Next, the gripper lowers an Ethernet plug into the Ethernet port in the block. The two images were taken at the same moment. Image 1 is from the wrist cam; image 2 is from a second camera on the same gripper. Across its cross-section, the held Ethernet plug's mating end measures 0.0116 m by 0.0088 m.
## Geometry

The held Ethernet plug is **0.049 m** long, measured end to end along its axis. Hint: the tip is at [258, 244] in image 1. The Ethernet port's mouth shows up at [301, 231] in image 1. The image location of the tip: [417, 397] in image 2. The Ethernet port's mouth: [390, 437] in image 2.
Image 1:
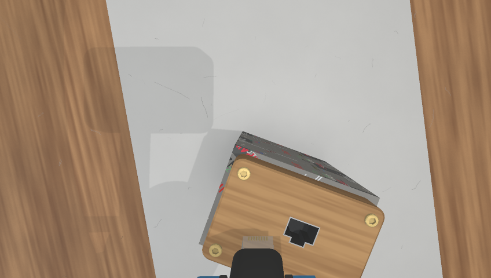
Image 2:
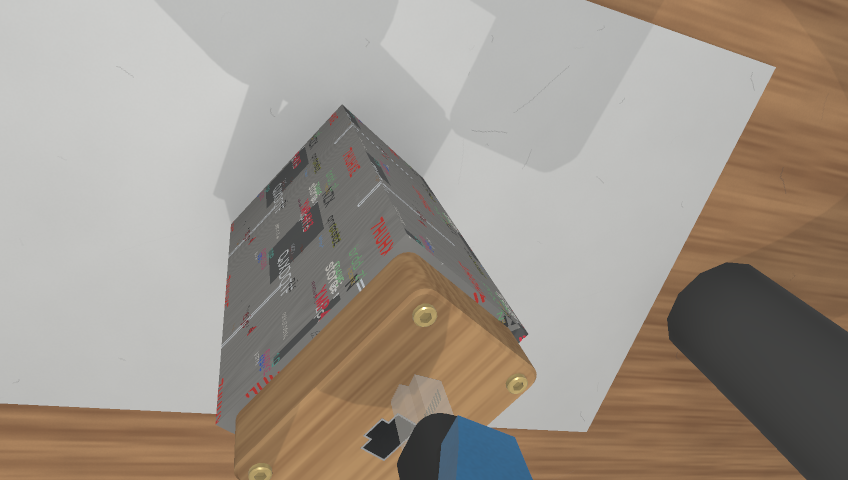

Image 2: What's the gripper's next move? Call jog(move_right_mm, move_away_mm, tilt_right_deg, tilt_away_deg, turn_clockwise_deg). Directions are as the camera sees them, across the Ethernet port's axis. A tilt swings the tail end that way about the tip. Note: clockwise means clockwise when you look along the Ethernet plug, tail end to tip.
jog(-8.5, 16.0, 2, 4, 21)
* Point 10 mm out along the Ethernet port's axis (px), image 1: [305, 240]
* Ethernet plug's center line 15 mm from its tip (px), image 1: [257, 263]
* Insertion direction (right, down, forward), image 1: [0.02, -0.07, 1.00]
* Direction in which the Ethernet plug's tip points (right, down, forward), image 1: [0.05, -0.14, 0.99]
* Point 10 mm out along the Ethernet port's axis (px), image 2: [399, 469]
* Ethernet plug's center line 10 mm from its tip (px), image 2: [426, 428]
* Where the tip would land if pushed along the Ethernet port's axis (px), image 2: [410, 378]
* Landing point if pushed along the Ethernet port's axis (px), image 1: [257, 238]

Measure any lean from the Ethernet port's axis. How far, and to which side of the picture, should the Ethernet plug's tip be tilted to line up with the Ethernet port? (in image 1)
2° to the left

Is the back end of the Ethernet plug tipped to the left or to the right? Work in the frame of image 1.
left
